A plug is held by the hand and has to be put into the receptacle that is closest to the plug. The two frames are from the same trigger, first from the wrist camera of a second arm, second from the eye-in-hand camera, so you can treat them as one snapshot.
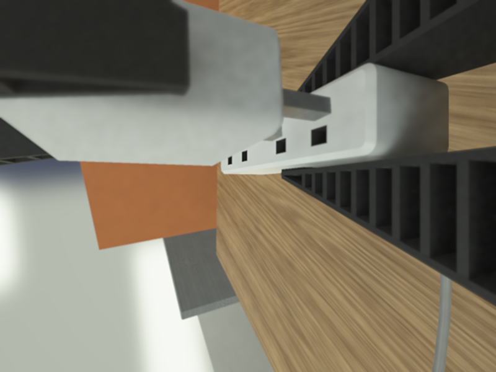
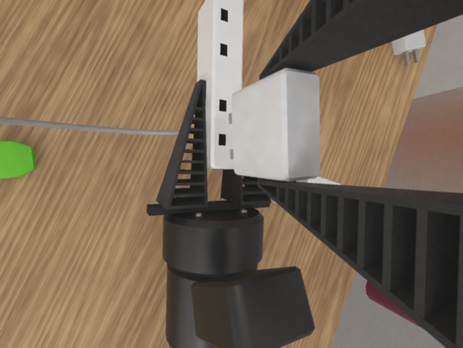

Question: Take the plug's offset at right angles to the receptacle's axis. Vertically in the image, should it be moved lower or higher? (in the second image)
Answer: Higher
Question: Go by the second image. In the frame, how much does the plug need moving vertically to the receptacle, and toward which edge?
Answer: 10 mm, toward the top edge
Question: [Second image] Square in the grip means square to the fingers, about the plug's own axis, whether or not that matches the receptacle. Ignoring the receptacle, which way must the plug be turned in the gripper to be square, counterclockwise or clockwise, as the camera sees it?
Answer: It must be turned clockwise in the gripper.
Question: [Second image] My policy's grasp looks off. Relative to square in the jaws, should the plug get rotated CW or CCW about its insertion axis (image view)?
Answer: CW
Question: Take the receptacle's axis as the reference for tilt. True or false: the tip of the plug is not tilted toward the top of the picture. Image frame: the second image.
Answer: False
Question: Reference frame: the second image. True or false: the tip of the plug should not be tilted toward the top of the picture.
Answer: True
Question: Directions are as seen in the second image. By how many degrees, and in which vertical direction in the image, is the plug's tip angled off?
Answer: 2° up
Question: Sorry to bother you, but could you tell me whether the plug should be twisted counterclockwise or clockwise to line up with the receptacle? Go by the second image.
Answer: Clockwise
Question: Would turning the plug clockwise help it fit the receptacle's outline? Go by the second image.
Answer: Yes.
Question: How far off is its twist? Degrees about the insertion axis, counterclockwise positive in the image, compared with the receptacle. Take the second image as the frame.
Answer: +5
